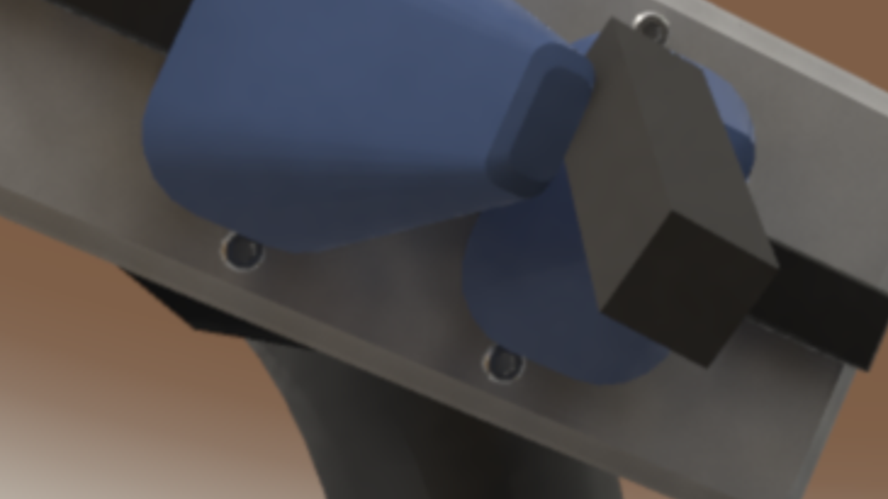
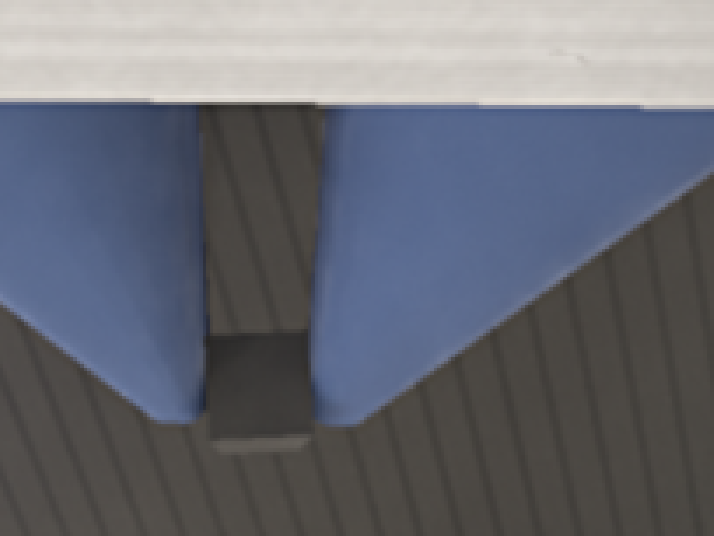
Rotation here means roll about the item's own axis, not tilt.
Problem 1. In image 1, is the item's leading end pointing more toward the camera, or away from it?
Toward
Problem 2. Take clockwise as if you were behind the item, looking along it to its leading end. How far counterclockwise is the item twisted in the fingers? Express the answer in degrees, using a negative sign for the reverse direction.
4
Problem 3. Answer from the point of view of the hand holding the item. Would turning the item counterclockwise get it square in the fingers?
No
